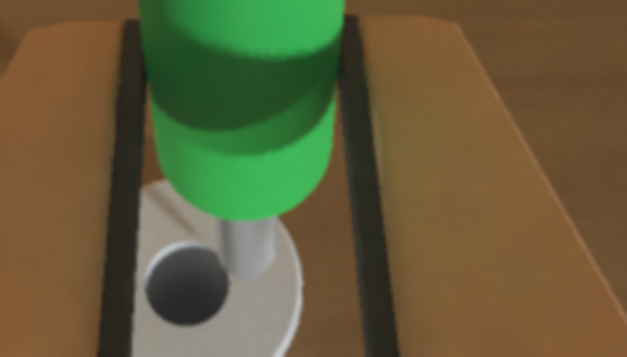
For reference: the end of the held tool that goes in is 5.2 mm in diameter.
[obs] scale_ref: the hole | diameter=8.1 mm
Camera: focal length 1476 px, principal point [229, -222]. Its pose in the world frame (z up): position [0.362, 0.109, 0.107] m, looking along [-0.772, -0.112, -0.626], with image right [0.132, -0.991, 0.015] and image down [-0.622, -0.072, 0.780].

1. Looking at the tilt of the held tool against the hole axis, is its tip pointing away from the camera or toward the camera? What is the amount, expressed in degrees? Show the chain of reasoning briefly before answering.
Tip at [246, 280]
30 mm back along its center line: [243, 141]
If it were straight, that would be at [243, 141]
The difference has a component of 0.0 px away from the camera
At about 11.99 px/mm, that's 0.0 / 11.99 = 0.0 mm
Its tail end leans asin(0.0 / 30) = 0° that way
Final answer: 0°
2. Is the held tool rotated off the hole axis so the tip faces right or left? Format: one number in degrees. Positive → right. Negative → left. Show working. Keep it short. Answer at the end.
Tip at [246, 280]
30 mm back along its center line: [243, 141]
If it were straight, that would be at [243, 141]
The difference has a component of 0.0 px right
At about 12.82 px/mm, that's 0.0 / 12.82 = 0.0 mm
Its tail end leans asin(0.0 / 30) = 0° that way
Final answer: 0
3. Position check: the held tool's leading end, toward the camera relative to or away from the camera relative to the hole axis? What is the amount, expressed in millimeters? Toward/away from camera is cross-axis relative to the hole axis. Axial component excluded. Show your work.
Tip at [246, 280], hole at [187, 283]
Gap along the axis ≈ 1.2 mm
Pushed straight in, it lands at [246, 285]
Its miss has a component of 5.9 px toward the camera
Scale that way ≈ 10.52 px/mm
Offset = 5.9 / 10.52 = 0.6 mm
Final answer: Toward, 0.6 mm
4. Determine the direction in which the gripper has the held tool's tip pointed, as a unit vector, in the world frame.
[-0.99, -0.15, 0.00]
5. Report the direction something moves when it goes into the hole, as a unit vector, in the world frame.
[-0.99, -0.15, 0.00]
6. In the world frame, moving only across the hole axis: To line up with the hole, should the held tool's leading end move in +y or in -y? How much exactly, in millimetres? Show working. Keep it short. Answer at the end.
Move right ≈ -5.6 mm, along [0.15, -0.99, -0.05]
Move away from the camera ≈ 0.6 mm, along [-0.01, 0.05, -1.00]
y: -5.6 × -0.99 + 0.6 × 0.05 = 5.6 mm
Final answer: +y, 5.6 mm
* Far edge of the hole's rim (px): [184, 242]
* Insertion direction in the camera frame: [0.02, 0.63, 0.78]
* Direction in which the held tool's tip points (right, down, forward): [0.02, 0.63, 0.78]
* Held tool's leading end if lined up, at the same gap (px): [186, 279]
